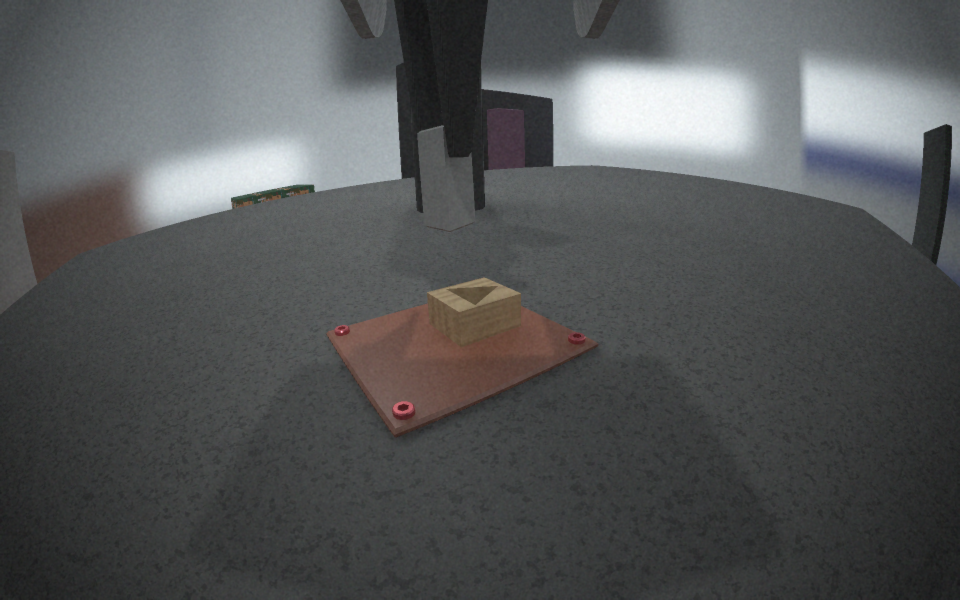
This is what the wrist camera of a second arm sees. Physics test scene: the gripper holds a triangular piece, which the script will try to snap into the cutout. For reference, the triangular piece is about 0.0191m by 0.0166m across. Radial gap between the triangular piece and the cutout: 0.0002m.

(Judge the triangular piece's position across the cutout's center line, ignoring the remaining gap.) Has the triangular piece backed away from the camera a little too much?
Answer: Yes
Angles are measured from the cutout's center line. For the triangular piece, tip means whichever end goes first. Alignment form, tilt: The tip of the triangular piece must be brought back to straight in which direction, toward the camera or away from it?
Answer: The tip must be brought back 2° away from the camera.
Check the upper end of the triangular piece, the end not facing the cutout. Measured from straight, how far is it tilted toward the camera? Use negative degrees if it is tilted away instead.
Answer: -2°
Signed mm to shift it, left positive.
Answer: -7.1 mm
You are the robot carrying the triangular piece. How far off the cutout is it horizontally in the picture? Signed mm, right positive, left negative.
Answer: -7.1 mm
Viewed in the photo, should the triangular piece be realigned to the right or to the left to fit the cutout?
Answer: Right
